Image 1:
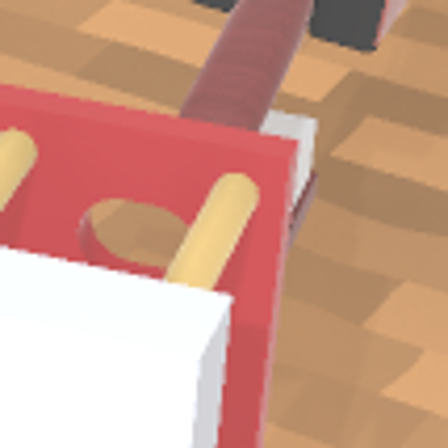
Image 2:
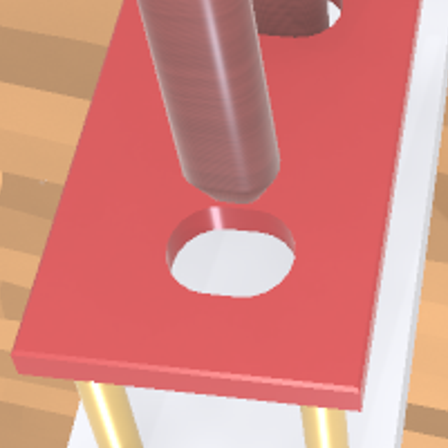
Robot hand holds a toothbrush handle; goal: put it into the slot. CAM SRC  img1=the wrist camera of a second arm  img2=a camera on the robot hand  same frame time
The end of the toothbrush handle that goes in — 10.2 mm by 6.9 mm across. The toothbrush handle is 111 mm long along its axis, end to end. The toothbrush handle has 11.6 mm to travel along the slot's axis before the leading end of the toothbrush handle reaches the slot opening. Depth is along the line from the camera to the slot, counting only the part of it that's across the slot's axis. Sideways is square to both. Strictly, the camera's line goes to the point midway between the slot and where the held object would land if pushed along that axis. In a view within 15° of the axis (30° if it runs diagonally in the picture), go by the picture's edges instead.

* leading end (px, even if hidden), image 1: (188, 184)
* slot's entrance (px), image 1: (148, 224)
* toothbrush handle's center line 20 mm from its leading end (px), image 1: (227, 105)
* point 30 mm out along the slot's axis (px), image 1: (218, 103)
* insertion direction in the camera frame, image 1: [-0.36, 0.57, -0.74]
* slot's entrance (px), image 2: (230, 250)
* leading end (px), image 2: (235, 185)
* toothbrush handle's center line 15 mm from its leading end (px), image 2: (216, 97)
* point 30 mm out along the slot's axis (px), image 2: (200, 82)
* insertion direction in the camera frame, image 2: [0.01, 0.68, 0.74]
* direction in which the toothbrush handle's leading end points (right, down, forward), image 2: [0.05, 0.68, 0.73]
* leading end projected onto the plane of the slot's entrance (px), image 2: (245, 245)
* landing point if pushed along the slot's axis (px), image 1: (160, 233)

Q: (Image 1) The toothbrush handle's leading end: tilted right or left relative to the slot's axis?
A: right

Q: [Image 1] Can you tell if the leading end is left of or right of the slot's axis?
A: right

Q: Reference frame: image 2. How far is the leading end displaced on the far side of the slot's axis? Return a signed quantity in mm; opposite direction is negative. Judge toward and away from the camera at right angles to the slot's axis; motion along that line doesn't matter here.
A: 0

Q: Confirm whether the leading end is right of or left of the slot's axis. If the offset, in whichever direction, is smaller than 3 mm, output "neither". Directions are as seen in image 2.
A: neither

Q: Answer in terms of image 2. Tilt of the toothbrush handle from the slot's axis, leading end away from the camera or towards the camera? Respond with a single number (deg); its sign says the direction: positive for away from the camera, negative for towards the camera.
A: -1
